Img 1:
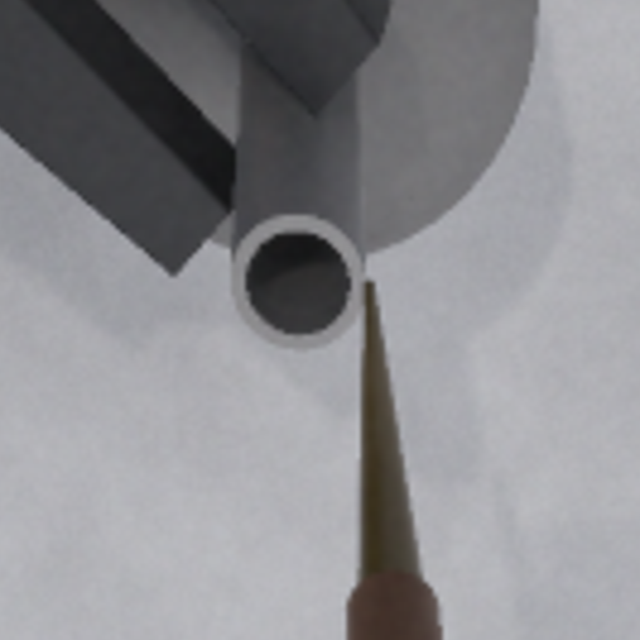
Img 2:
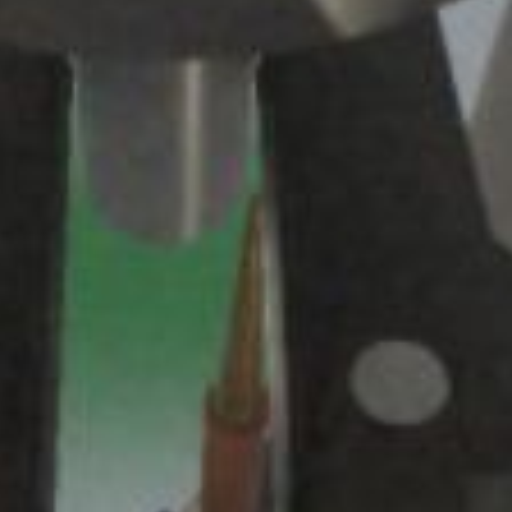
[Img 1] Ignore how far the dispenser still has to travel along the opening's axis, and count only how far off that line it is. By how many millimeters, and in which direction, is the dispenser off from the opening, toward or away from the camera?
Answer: 4 mm toward the camera
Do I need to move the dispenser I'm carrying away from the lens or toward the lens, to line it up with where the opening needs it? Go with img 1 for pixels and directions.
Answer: I need to move it away from the lens.
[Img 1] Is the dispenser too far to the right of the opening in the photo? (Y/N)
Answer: Y
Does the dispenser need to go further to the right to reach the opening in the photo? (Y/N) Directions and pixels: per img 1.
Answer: N
